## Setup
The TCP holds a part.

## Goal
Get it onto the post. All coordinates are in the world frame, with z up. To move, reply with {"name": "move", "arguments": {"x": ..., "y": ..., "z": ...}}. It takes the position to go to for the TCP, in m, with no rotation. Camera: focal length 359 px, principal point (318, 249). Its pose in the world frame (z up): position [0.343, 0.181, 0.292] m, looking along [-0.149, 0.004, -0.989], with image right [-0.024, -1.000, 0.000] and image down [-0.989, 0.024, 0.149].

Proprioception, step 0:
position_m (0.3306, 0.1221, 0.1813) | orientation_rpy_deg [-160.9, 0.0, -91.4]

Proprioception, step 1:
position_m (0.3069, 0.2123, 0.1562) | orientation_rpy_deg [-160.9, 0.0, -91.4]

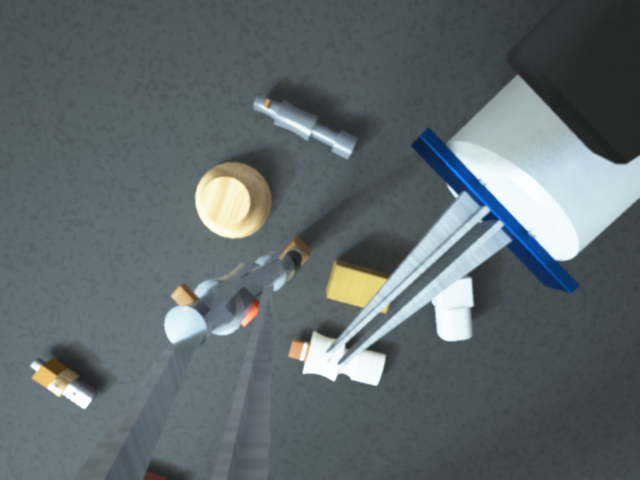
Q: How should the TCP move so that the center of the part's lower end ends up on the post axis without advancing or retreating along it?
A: {"name": "move", "arguments": {"x": 0.2984, "y": 0.2103, "z": 0.1562}}
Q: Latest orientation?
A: [-160.9, 0.0, -91.4]
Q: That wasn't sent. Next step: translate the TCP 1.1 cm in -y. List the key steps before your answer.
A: Now at (0.3069, 0.2123, 0.1562)
Move by (0.0000, -0.0110, 0.0000)
x: 0.3069 + 0.0000 = 0.3069
y: 0.2123 - 0.0110 = 0.2013
z: 0.1562 + 0.0000 = 0.1562
=> {"name": "move", "arguments": {"x": 0.3069, "y": 0.2013, "z": 0.1562}}
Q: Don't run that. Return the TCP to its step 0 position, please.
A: {"name": "move", "arguments": {"x": 0.3306, "y": 0.1221, "z": 0.1813}}
